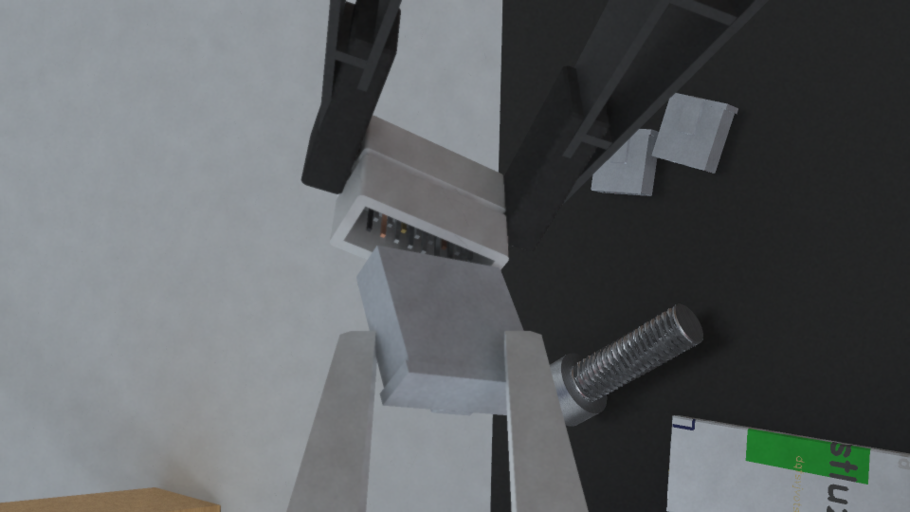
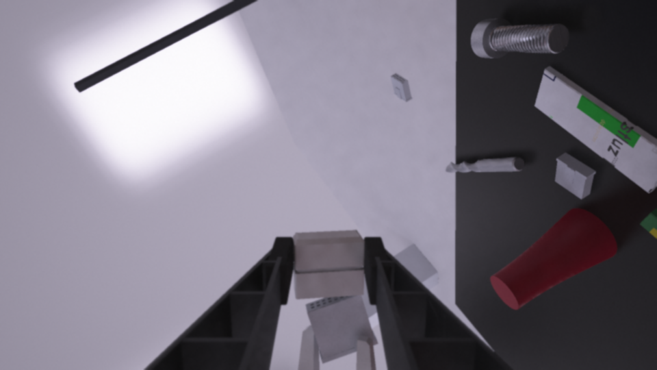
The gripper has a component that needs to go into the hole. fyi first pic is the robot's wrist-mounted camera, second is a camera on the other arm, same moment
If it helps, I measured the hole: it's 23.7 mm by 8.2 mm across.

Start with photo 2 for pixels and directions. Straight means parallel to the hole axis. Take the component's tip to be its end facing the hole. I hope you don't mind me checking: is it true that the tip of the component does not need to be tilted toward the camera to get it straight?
Yes

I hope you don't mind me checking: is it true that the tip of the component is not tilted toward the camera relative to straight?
No

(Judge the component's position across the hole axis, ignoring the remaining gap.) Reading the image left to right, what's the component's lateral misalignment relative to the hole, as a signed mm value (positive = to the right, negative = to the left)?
+1.8 mm

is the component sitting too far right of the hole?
yes

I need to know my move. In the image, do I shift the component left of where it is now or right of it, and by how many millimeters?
Left of it, 1.8 mm

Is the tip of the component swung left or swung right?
It's swung left.
